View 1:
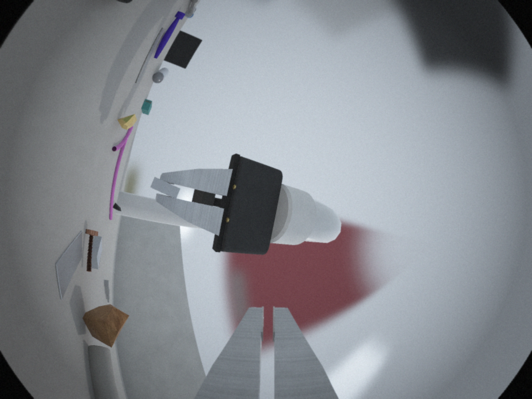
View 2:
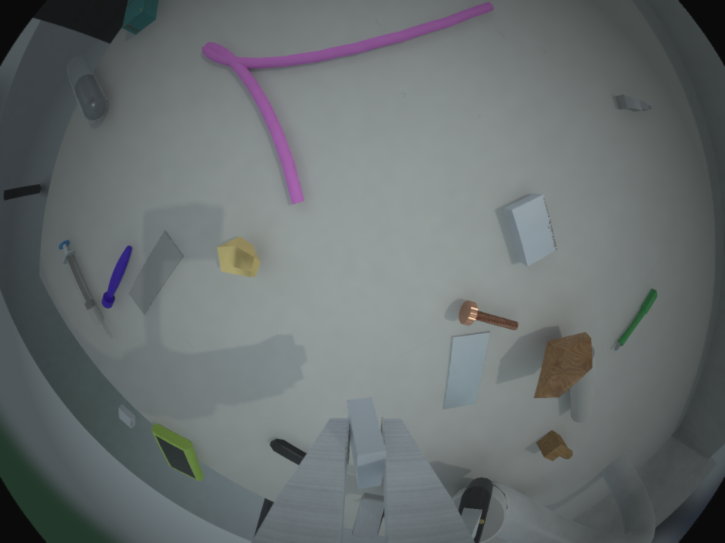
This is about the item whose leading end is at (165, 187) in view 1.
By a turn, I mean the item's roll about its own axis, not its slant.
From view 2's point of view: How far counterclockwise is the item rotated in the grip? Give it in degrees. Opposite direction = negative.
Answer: 11
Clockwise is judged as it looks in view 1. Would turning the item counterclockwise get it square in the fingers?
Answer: Yes
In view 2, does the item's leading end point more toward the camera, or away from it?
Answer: Away
